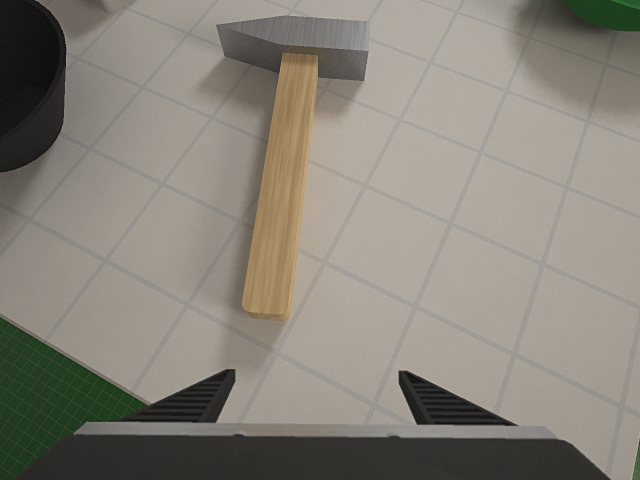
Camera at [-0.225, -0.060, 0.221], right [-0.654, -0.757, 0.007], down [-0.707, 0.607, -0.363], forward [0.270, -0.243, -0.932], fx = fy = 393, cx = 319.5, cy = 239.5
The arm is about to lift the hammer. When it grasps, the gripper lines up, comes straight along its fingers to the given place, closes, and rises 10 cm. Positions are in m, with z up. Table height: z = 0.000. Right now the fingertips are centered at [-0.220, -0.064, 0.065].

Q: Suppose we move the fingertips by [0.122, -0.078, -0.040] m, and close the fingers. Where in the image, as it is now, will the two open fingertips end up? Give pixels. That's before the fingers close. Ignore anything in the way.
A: [232, 126] and [333, 127]

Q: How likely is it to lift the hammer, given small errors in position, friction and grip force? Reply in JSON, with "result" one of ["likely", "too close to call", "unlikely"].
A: {"result": "unlikely"}

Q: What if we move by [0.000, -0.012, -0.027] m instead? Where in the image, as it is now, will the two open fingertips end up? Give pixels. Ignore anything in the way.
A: [269, 358] and [406, 360]

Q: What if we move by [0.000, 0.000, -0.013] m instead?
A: [241, 376] and [392, 377]

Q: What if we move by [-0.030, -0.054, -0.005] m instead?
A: [393, 342] and [546, 343]
